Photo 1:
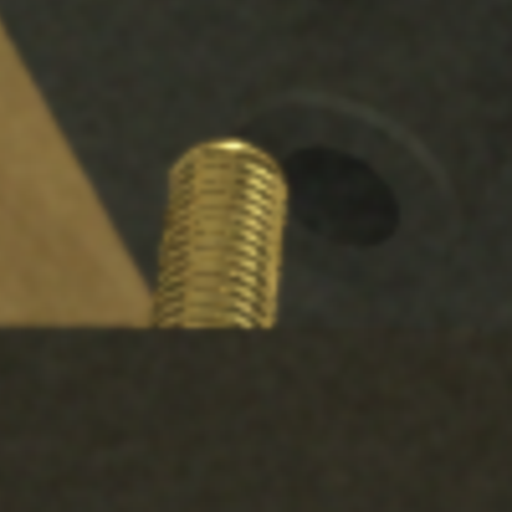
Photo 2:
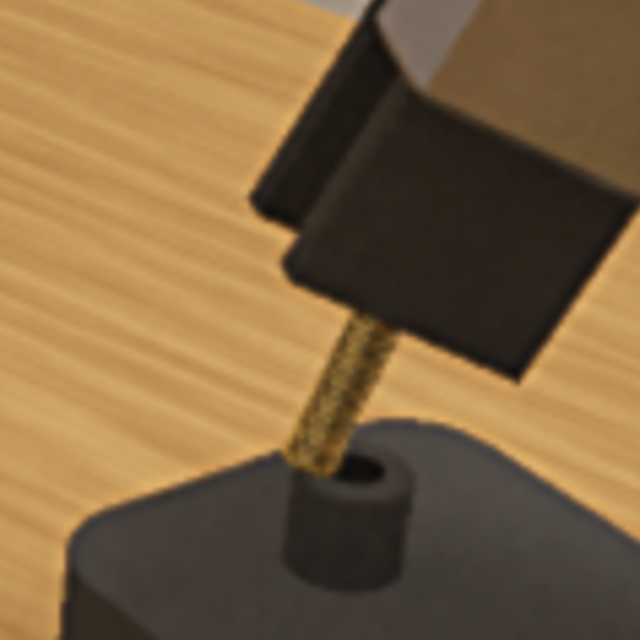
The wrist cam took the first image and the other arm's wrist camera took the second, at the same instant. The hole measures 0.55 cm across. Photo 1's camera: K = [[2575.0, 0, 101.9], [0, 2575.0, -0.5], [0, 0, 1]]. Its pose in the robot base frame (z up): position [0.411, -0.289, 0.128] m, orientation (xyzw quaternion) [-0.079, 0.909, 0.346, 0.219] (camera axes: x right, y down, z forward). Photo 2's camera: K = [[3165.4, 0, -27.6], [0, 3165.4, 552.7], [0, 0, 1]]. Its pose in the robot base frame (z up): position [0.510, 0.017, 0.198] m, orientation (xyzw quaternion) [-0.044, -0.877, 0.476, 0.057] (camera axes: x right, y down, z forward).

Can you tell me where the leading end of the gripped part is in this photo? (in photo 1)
[229, 181]
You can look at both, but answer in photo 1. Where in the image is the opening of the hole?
[338, 197]
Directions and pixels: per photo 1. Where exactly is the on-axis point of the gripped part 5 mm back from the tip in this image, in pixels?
[219, 263]
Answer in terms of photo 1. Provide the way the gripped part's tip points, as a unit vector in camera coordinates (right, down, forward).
[0.12, -0.61, 0.78]
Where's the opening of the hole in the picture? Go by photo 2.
[354, 469]
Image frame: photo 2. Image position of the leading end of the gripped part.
[305, 462]
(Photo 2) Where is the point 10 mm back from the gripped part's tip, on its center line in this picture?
[355, 364]
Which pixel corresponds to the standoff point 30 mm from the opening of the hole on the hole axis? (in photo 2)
[399, 156]
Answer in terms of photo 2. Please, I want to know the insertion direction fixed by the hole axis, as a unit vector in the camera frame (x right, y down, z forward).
[-0.06, 0.84, 0.54]
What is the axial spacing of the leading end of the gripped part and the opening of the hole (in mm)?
1
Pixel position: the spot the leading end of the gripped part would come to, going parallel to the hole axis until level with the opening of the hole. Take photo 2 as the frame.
[304, 471]
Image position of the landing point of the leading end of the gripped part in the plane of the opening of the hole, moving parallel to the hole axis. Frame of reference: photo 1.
[238, 167]
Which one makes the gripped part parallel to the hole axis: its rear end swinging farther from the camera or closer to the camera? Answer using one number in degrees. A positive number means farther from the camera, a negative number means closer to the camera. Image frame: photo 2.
-9
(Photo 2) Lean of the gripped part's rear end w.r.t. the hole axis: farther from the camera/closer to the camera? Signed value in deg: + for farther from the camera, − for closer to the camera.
9
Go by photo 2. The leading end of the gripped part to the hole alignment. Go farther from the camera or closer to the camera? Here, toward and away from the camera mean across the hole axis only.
farther
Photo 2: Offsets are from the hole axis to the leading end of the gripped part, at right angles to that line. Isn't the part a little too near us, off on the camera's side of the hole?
Yes
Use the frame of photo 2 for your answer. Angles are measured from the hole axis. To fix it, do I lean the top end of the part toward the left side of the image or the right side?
Left side
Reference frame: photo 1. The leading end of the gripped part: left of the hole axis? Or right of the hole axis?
left
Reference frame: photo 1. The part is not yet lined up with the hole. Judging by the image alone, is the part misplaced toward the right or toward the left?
Toward the left
